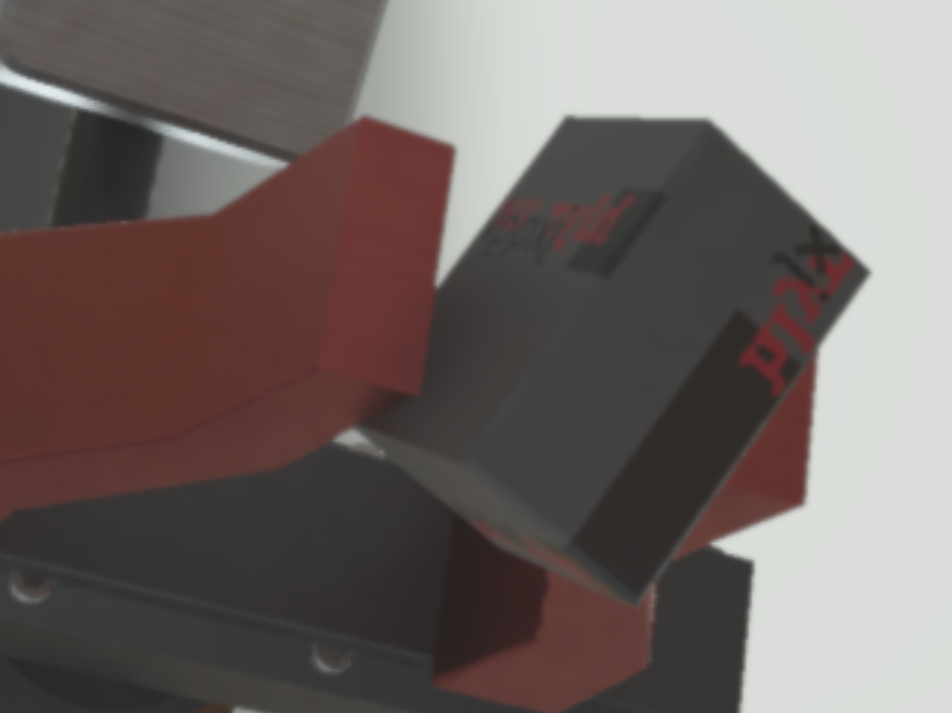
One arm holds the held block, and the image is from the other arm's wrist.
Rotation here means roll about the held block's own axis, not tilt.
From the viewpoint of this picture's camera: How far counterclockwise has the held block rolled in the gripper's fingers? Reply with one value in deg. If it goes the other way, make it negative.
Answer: -22
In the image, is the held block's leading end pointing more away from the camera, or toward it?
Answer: Toward
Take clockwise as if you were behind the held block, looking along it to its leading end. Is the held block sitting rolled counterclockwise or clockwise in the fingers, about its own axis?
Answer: Counterclockwise
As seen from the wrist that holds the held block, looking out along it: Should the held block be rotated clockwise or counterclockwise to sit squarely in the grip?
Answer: Clockwise
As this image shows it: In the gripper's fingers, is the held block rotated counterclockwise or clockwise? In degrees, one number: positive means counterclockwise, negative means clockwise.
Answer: -22
